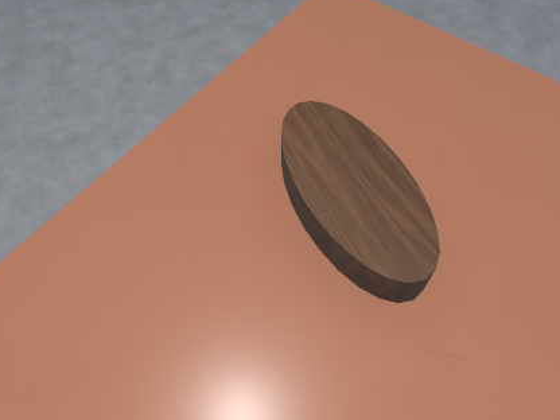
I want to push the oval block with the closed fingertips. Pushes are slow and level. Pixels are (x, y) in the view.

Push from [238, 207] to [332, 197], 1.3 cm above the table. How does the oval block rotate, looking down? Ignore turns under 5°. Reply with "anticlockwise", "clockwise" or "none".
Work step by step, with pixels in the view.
In the view, it goes mostly right.
The center of mass is at [351, 194].
The push's line passes through the center of mass.
Pushing right, through the center of mass, slides it with almost no turn.
Answer: none
